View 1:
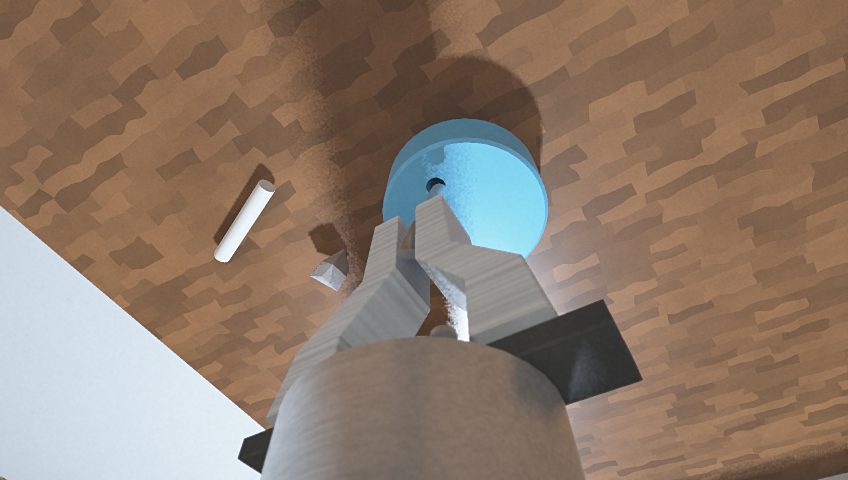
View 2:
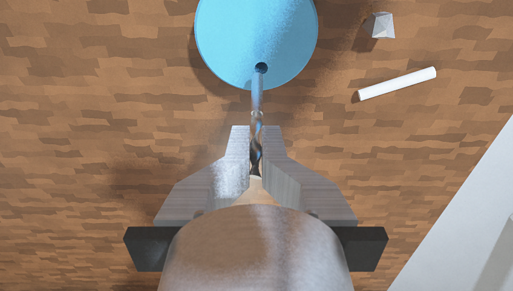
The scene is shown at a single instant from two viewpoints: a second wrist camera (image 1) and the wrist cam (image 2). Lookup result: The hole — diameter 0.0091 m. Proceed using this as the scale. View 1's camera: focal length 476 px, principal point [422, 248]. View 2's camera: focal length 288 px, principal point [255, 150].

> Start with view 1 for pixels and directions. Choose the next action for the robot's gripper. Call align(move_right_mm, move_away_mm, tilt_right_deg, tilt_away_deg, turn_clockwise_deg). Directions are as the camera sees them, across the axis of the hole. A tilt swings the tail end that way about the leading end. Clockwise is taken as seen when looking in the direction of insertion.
align(-1.7, 2.2, 6, 13, 0)
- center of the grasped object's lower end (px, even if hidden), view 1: [439, 191]
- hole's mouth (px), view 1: [435, 186]
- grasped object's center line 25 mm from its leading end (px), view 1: [432, 207]
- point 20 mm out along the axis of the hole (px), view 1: [435, 207]
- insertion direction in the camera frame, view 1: [0.04, -0.55, 0.84]
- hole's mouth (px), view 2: [261, 68]
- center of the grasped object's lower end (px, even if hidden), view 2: [257, 76]
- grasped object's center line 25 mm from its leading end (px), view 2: [256, 103]
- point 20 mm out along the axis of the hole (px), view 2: [261, 82]
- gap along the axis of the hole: 9.6 mm
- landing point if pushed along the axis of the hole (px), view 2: [257, 69]
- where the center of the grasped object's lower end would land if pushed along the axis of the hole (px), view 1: [439, 182]
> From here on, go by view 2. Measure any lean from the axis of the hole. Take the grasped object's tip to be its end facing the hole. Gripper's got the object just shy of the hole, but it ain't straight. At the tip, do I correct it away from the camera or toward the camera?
Away
